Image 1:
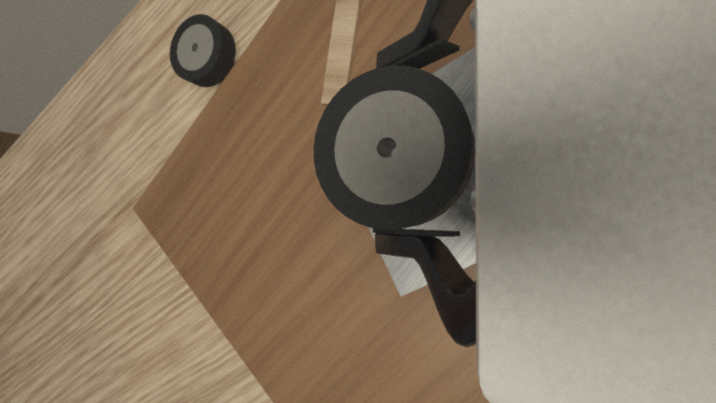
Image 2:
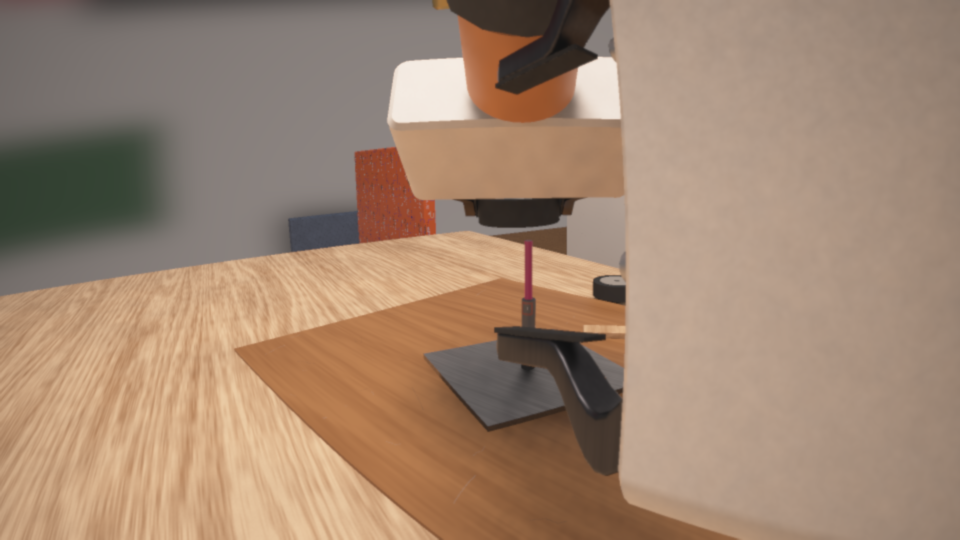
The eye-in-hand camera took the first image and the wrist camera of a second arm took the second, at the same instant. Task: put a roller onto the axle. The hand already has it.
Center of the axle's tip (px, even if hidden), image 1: [406, 145]
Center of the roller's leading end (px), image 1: [399, 154]
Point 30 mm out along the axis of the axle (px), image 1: [381, 124]
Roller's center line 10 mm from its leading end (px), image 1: [391, 150]
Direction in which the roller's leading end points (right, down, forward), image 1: [0.36, 0.02, 0.93]
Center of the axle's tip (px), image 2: [528, 240]
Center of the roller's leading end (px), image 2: [519, 222]
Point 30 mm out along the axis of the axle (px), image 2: [528, 189]
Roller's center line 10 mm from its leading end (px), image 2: [518, 204]
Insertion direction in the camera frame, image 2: [0.03, 0.97, 0.23]
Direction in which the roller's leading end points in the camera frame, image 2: [0.05, 0.97, 0.23]
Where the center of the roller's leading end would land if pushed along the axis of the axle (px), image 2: [519, 241]
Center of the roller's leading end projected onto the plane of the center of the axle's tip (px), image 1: [407, 160]
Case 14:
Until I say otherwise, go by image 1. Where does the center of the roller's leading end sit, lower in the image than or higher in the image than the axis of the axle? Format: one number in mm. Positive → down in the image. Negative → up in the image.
5
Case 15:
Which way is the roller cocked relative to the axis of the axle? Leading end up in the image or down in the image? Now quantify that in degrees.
1° up
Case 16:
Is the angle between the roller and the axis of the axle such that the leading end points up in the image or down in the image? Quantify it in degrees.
1° up
